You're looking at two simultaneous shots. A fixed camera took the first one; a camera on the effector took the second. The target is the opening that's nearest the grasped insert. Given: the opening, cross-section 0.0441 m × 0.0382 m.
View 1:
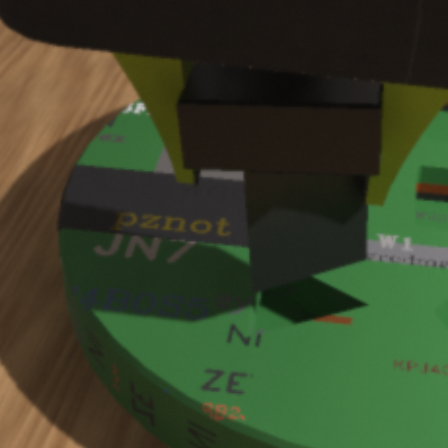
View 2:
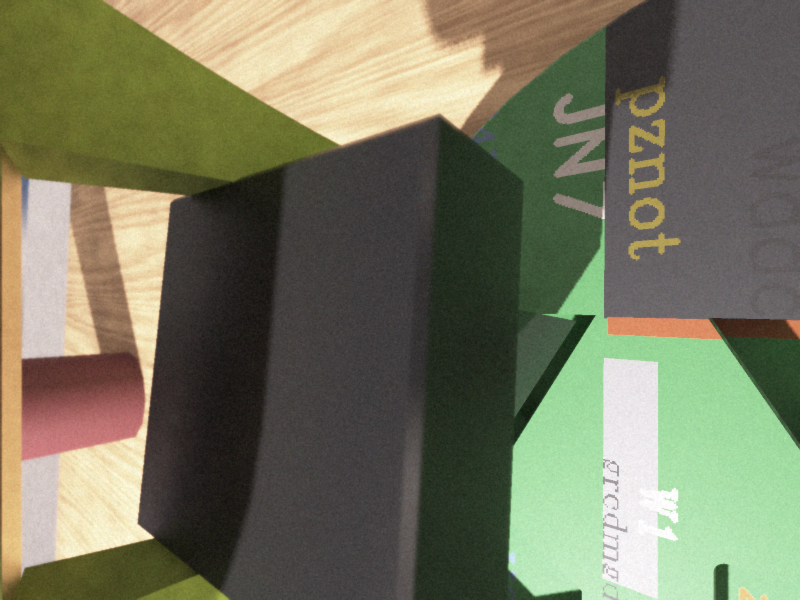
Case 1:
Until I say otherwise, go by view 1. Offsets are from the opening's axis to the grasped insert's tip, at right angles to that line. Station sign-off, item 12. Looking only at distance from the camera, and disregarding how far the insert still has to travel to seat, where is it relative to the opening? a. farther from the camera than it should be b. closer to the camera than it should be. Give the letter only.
a

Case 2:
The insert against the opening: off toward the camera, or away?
away

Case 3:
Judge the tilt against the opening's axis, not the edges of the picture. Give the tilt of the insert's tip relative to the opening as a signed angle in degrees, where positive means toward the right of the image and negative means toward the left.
+4°

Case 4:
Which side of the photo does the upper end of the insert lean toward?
The left.
